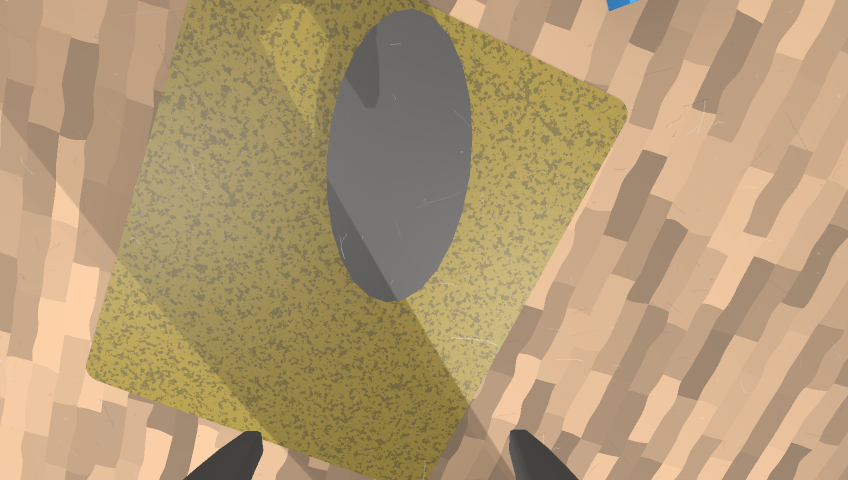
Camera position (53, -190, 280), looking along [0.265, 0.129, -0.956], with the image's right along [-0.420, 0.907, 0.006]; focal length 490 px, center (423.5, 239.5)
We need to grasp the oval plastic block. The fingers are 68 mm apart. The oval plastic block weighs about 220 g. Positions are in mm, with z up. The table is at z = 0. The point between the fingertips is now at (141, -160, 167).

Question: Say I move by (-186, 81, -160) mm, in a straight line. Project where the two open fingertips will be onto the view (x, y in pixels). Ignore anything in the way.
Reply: (634, 2) and (767, 1)

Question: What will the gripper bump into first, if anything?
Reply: The tray

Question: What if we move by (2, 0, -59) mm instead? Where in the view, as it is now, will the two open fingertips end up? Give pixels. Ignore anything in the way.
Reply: (307, 342) and (480, 341)

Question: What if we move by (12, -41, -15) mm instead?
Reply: (134, 390) and (362, 389)

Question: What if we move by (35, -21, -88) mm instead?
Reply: (251, 352) and (399, 352)
